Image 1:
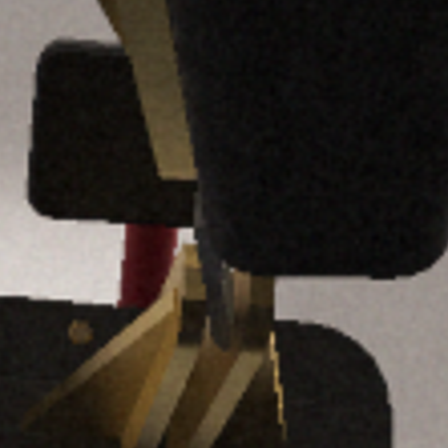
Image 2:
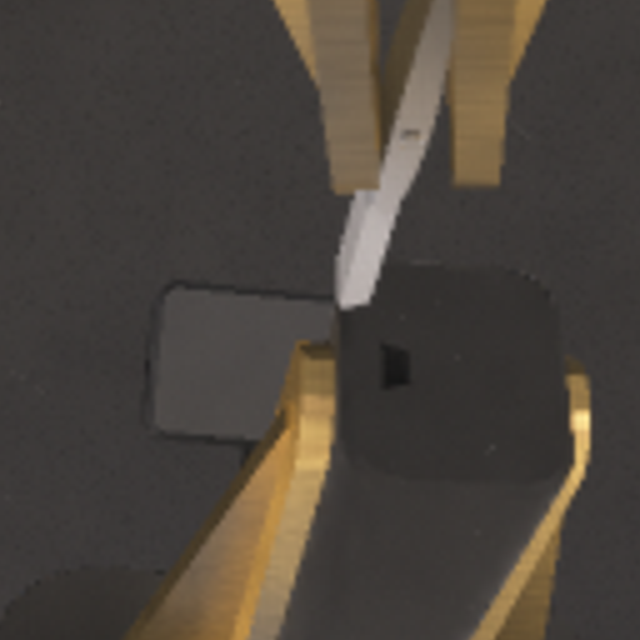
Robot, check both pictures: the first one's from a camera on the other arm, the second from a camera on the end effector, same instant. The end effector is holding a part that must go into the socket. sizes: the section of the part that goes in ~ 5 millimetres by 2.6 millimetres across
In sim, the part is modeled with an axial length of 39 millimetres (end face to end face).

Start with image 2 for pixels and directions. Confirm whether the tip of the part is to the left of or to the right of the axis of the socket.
left

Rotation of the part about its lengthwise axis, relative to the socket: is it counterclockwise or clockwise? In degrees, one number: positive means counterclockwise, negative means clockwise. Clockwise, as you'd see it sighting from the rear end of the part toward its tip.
1

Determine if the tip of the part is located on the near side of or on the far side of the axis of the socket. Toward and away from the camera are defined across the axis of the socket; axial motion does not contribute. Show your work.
Tip at [352, 286], socket at [396, 366]
Gap along the axis ≈ 20.8 mm
Pushed straight in, it lands at [318, 405]
Its miss has a component of 60.5 px to the near side
Scale that way ≈ 8.74 px/mm
Offset = 60.5 / 8.74 = 6.9 mm
Answer: near side
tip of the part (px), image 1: [205, 210]
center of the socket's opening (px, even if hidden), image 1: [266, 156]
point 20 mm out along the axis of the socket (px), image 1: [272, 247]
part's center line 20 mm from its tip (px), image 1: [217, 283]
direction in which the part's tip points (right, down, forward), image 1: [0.02, -0.48, -0.88]
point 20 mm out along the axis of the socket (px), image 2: [437, 251]
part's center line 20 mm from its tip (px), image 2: [395, 140]
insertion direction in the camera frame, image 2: [-0.21, 0.61, 0.76]
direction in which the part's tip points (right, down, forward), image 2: [-0.21, 0.61, 0.76]
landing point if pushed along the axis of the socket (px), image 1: [190, 112]
